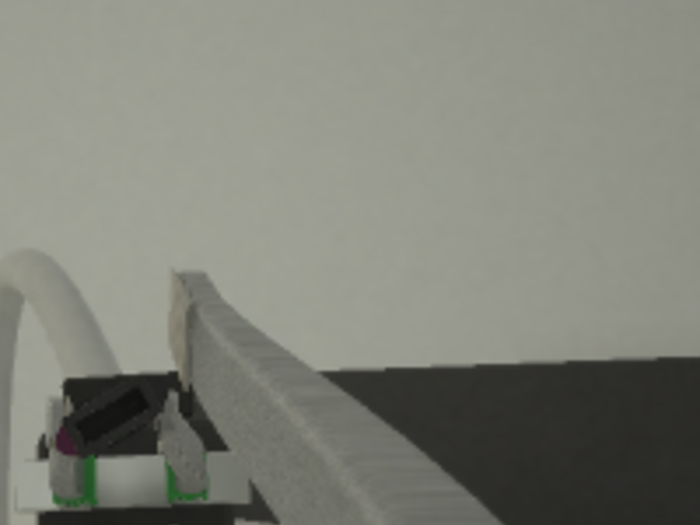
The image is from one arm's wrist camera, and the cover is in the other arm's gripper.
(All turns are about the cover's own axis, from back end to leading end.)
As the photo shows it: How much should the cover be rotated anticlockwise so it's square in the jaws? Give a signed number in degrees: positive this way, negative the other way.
-27.4
